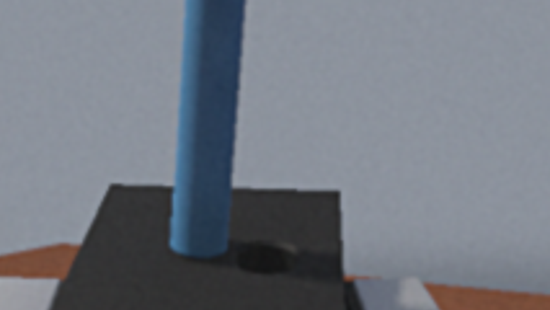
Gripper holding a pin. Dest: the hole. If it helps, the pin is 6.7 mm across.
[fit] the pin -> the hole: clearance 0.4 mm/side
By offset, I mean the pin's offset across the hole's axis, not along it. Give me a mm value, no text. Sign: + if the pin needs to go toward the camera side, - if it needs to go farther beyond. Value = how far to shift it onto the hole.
2.1
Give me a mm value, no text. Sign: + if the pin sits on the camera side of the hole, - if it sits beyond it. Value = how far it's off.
-2.1
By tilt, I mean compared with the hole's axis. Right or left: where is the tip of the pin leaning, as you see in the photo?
left
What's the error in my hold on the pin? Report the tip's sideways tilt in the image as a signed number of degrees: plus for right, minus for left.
-4°
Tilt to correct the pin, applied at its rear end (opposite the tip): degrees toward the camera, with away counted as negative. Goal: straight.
4°
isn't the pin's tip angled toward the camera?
yes
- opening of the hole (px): (266, 256)
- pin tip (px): (199, 245)
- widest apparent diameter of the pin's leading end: 56 px
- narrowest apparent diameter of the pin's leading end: 23 px
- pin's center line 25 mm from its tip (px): (213, 37)
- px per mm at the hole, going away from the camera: 4.1
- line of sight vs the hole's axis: 62 degrees
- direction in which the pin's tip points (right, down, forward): [-0.06, 0.94, 0.32]
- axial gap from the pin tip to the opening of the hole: 0.5 mm
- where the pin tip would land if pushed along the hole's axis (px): (199, 248)
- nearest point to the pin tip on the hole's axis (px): (266, 253)
